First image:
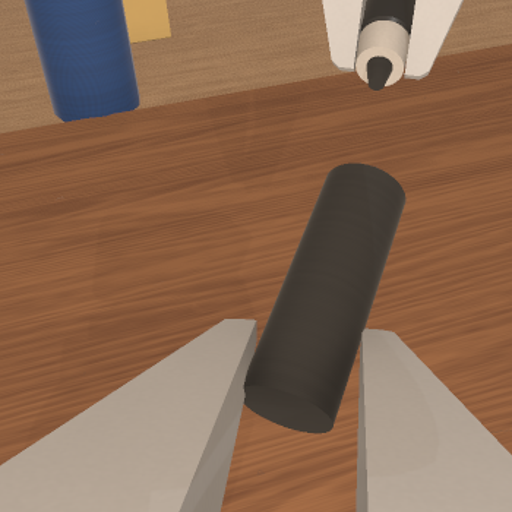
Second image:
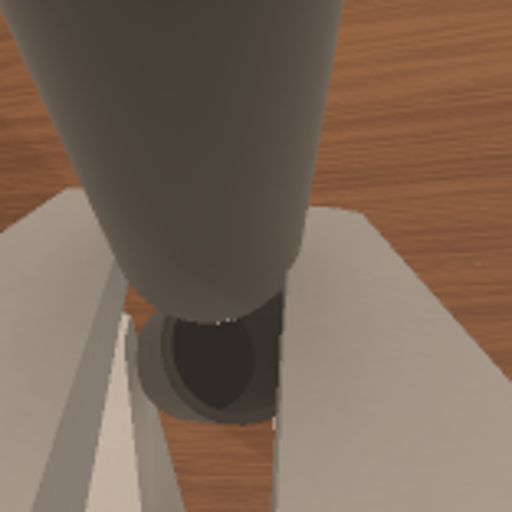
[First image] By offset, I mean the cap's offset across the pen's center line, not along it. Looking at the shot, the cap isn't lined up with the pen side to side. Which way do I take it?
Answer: Left
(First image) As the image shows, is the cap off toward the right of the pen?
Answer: Yes
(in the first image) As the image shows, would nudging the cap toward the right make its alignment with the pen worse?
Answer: Yes
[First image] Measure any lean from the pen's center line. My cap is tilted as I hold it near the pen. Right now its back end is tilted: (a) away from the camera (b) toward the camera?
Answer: a
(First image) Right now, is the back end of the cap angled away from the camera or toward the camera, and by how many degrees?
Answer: Away from the camera, 5 degrees
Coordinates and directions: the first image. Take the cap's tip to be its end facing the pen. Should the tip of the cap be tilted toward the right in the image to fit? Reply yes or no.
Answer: no
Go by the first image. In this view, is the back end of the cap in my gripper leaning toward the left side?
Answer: Yes
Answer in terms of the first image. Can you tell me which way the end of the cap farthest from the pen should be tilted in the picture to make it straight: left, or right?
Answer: Right
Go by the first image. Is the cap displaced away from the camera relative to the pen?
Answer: No
